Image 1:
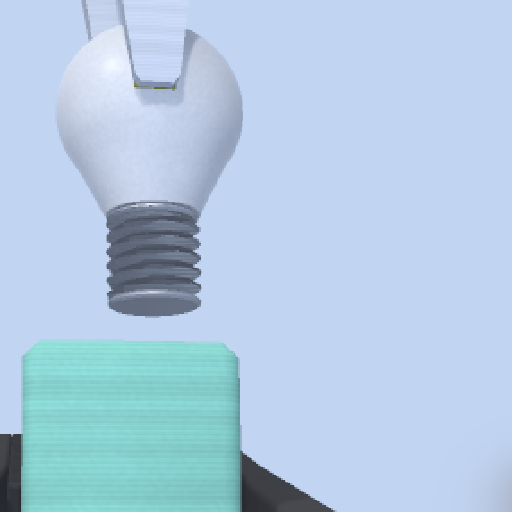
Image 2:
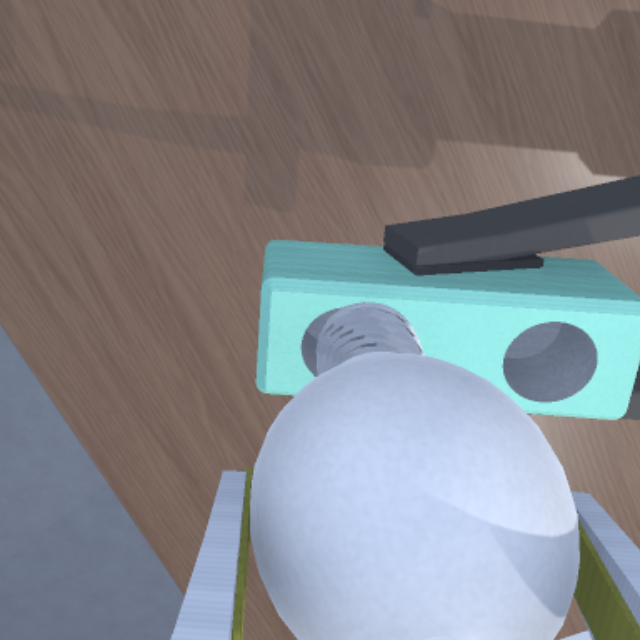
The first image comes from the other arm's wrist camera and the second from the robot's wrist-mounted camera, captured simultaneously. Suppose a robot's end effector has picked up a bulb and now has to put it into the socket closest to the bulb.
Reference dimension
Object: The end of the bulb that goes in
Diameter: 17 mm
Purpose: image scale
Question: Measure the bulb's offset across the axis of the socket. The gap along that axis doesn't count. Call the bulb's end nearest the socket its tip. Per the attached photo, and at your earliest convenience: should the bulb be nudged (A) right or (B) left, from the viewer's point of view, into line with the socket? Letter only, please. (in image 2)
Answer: B

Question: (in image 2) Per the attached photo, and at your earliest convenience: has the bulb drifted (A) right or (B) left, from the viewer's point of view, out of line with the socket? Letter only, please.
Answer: A

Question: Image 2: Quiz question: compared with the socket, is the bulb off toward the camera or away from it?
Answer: Toward it

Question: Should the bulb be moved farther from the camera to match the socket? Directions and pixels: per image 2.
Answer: Yes

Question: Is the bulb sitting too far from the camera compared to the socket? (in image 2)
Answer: No
